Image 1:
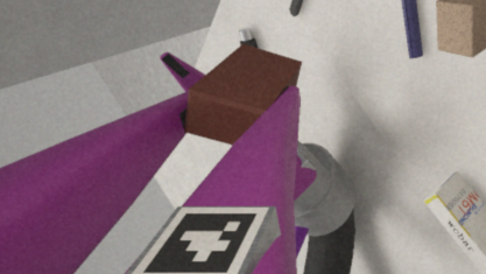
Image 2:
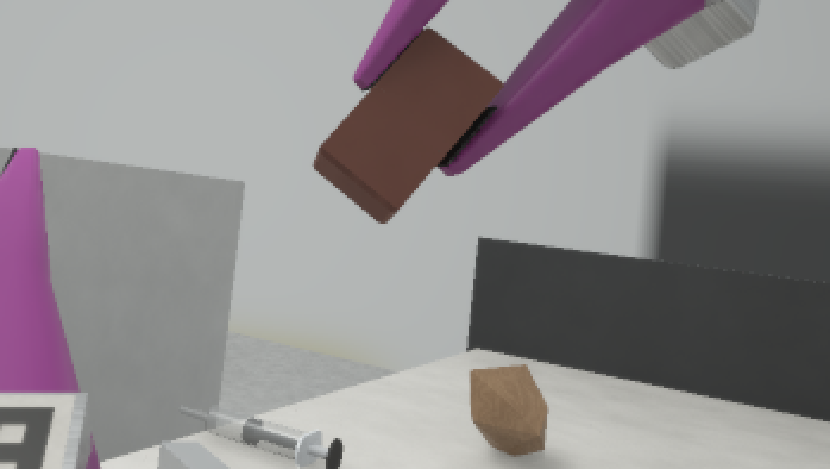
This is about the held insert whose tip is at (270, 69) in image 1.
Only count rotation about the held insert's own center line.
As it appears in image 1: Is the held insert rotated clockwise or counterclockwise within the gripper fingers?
Clockwise
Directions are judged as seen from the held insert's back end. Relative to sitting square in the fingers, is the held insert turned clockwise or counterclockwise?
Clockwise
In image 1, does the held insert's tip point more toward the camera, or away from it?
Away
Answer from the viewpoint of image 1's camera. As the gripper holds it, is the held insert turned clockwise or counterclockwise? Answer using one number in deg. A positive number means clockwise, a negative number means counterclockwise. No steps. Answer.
+18.6
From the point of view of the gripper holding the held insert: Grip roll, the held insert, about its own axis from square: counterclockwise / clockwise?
Clockwise
